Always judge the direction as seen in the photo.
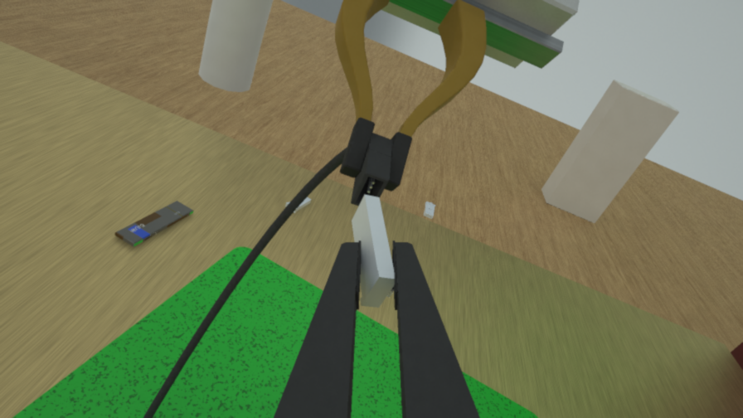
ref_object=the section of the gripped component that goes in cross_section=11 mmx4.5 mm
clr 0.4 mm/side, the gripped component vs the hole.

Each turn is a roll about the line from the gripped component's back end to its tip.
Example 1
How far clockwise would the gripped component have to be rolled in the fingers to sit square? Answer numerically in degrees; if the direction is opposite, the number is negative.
-22
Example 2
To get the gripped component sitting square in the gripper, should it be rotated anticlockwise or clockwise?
Anticlockwise
